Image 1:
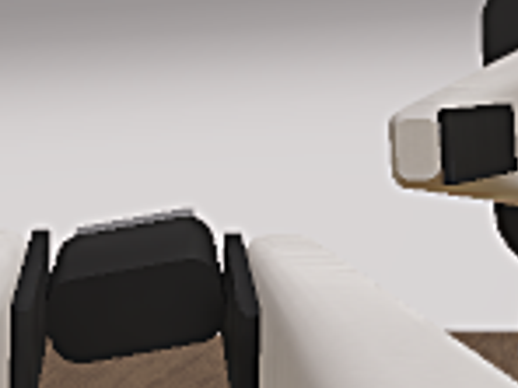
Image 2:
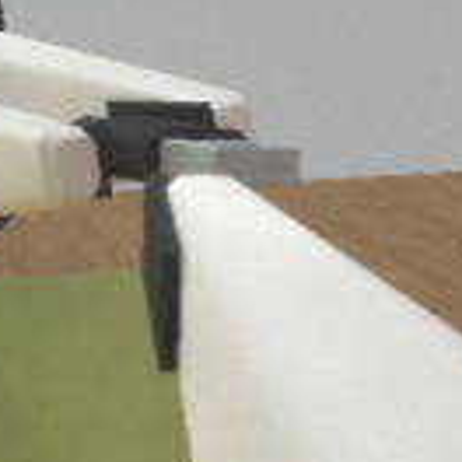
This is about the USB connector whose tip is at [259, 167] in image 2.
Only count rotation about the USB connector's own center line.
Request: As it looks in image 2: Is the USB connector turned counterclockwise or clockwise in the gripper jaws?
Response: clockwise
